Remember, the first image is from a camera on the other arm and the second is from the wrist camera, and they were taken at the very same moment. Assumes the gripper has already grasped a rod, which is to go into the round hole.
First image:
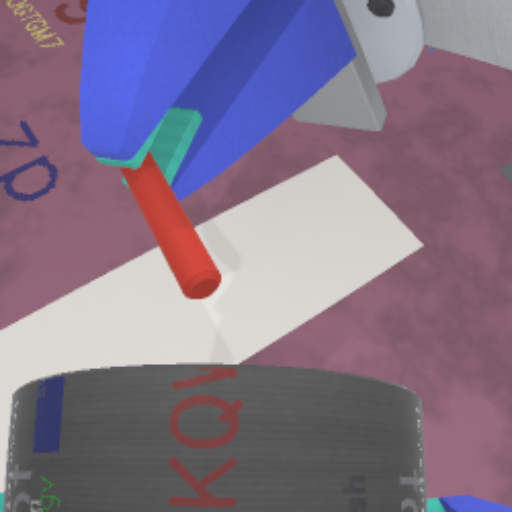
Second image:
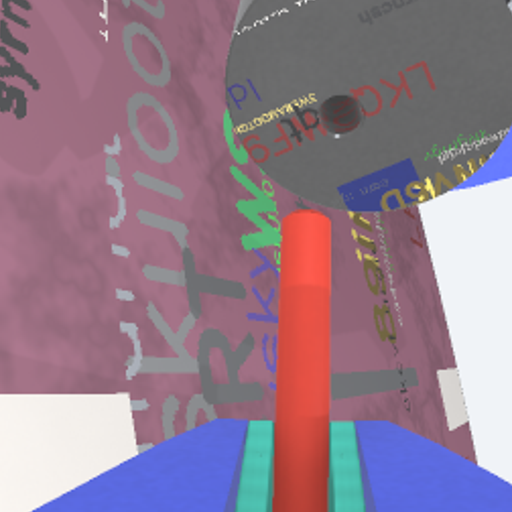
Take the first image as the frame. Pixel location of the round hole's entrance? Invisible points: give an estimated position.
(204, 423)
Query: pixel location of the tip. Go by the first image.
(204, 289)
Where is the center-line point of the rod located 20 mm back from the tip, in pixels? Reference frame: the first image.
(147, 183)
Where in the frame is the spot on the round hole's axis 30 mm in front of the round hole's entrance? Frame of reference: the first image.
(209, 168)
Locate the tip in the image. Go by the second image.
(306, 216)
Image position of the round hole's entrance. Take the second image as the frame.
(340, 116)
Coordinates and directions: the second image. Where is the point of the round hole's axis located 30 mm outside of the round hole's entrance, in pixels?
(368, 286)
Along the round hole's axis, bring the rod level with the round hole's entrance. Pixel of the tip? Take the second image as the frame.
(302, 135)
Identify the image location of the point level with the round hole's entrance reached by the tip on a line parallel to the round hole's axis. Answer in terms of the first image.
(201, 430)
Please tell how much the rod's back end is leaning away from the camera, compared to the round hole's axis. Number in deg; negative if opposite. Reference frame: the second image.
29
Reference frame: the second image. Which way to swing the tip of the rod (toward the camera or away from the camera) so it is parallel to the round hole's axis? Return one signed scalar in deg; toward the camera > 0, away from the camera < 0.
-29
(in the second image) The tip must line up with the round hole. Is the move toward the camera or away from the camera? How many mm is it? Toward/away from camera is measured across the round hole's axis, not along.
toward, 2.1 mm
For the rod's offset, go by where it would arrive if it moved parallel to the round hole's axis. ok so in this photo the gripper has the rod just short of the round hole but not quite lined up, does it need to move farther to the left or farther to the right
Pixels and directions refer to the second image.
farther to the right
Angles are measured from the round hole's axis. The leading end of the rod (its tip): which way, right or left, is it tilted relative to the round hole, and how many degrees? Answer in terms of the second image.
Right, 6°
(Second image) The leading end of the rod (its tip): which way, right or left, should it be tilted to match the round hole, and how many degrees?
Left, 6°
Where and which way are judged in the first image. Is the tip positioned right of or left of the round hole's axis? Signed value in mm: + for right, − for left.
-0.2
